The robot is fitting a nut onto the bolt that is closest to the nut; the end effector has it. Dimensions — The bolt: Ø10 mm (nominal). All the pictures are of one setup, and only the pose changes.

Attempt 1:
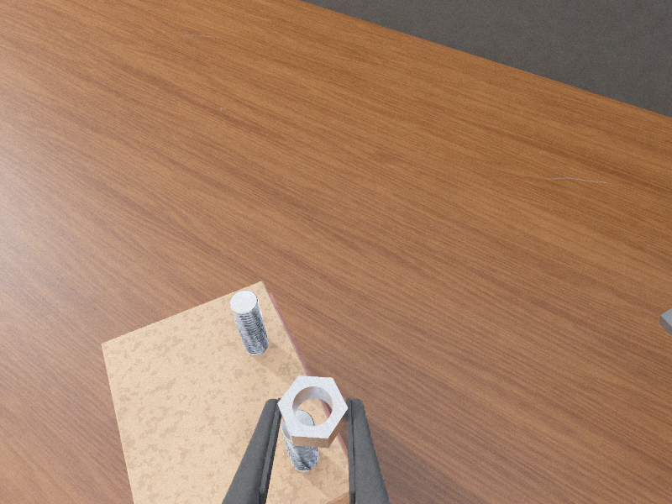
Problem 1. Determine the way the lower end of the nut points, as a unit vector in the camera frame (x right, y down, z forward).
[0.01, 0.62, 0.79]

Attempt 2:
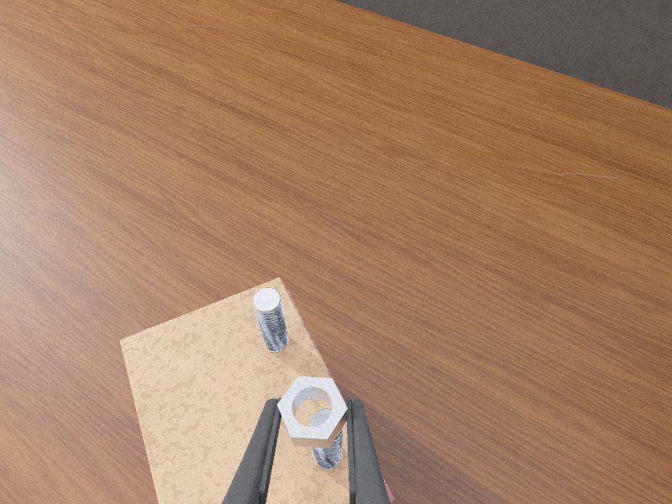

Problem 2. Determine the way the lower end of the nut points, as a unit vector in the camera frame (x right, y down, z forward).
[0.04, 0.60, 0.80]

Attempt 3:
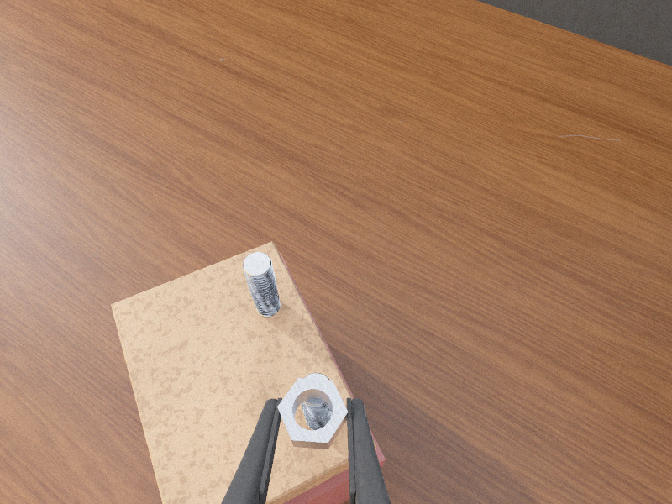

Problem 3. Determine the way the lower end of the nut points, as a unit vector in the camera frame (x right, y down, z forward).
[0.00, 0.55, 0.84]

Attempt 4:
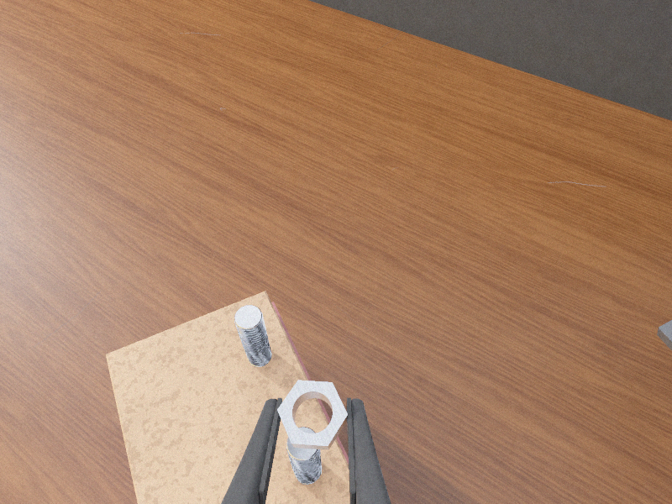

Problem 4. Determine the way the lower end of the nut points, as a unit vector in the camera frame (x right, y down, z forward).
[0.02, 0.48, 0.88]

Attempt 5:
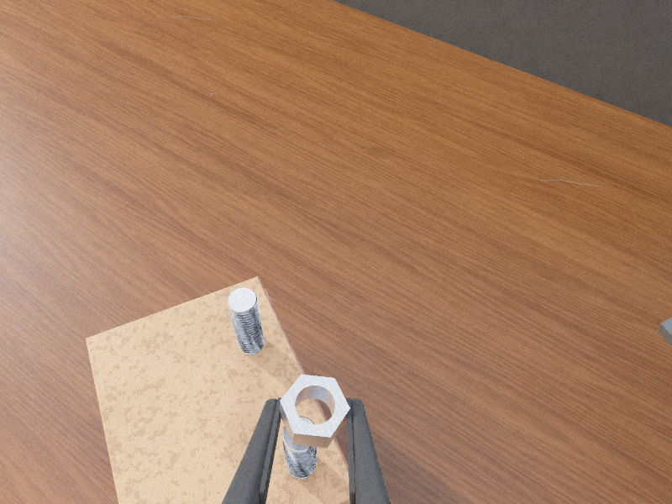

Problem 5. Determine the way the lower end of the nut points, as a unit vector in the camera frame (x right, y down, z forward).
[-0.12, 0.64, 0.76]

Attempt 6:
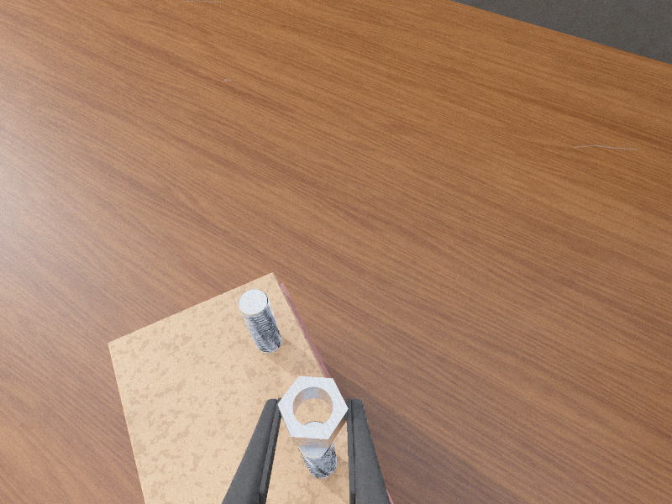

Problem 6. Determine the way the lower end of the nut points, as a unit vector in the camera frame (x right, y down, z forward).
[0.00, 0.60, 0.80]

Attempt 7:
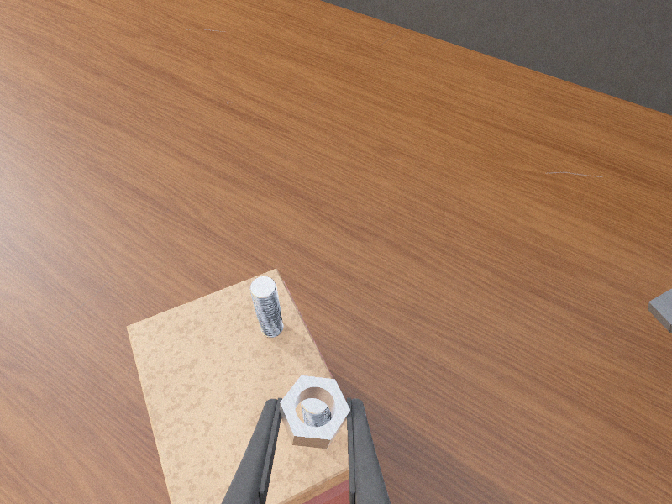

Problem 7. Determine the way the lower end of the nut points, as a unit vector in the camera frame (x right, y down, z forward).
[-0.13, 0.60, 0.79]

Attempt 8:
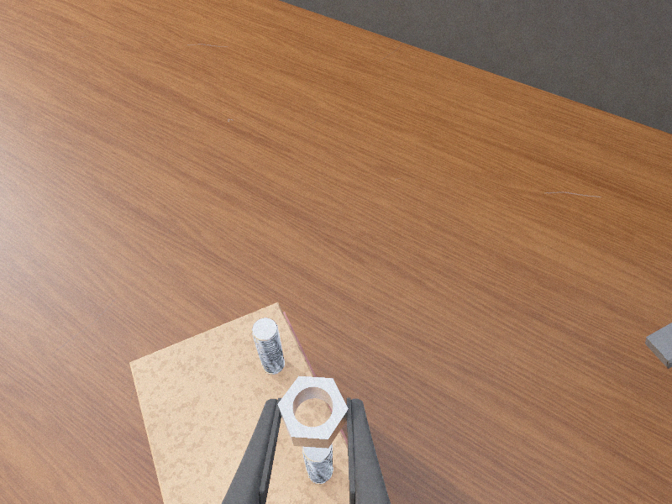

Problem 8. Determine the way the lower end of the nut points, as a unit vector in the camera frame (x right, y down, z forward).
[0.00, 0.60, 0.80]
